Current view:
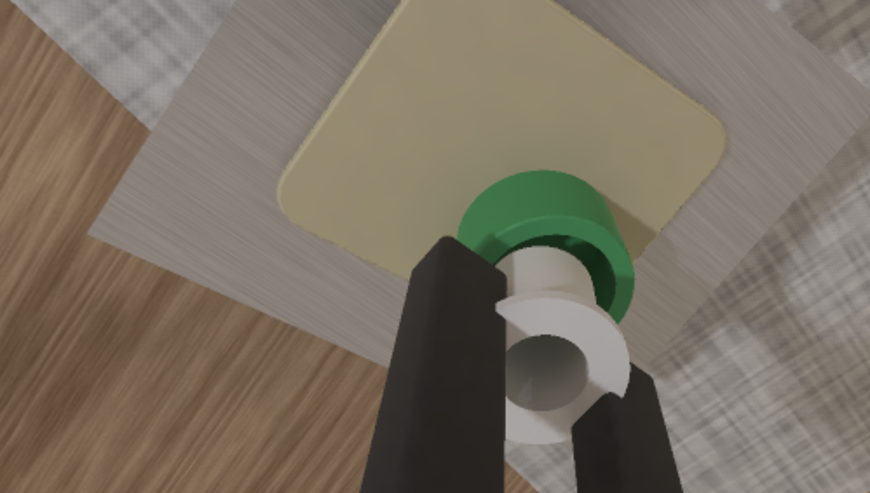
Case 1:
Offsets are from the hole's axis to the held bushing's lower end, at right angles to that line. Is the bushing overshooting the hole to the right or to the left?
left

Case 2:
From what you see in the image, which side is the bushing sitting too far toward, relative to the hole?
The left

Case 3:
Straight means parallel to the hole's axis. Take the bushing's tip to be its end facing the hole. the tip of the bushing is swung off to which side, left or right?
right

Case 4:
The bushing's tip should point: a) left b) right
a

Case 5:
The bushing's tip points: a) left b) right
b

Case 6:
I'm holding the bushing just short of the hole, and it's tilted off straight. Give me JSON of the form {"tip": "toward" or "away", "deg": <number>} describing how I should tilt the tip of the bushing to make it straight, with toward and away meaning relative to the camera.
{"tip": "toward", "deg": 5}

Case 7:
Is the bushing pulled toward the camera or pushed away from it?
pulled
